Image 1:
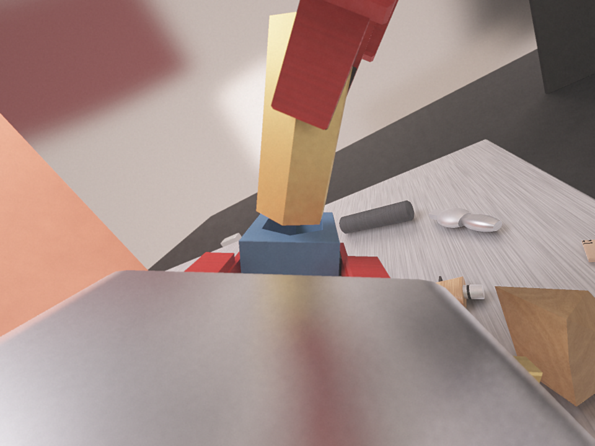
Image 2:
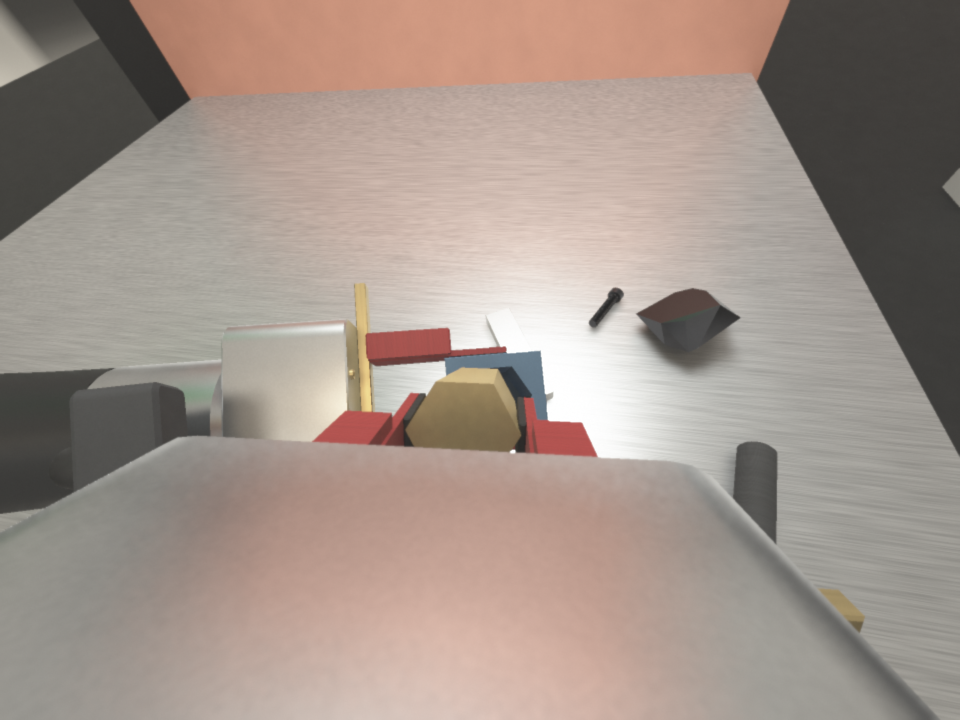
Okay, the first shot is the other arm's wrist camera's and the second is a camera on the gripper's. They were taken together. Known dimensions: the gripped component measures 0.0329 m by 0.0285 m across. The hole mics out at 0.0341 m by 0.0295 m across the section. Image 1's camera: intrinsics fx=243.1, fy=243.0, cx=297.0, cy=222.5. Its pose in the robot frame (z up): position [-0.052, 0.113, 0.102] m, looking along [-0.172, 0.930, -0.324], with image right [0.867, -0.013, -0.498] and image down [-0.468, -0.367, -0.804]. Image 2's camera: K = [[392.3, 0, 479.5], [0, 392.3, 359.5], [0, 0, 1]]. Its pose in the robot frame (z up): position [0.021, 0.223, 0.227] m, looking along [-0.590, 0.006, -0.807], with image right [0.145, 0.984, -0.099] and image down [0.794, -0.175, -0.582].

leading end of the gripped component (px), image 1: x=291, y=210
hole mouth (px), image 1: x=293, y=223
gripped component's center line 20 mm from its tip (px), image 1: x=297, y=168
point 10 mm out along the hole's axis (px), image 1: x=293, y=204
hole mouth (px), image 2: x=497, y=398
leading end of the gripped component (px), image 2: x=478, y=399
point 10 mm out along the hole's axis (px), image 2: x=499, y=397
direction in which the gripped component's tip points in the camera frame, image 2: [0.06, -0.04, 1.00]
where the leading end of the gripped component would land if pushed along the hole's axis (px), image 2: x=477, y=399
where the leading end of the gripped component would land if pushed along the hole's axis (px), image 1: x=291, y=229

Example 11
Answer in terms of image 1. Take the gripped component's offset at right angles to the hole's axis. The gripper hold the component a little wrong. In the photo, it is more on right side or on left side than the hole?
Left side

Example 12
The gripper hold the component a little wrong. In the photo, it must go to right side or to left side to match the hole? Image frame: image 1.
Right side

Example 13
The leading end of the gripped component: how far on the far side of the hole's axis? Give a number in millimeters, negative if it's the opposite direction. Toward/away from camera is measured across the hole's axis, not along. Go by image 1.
-9.4

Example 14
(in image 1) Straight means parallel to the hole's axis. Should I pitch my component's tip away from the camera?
No.

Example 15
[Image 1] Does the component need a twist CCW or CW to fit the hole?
It needs a 7° twist CCW.

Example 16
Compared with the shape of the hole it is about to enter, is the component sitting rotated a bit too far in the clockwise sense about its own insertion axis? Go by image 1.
Yes

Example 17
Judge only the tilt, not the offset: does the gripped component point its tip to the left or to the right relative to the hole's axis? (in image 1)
left

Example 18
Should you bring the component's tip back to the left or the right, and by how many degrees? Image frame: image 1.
The right, 8°
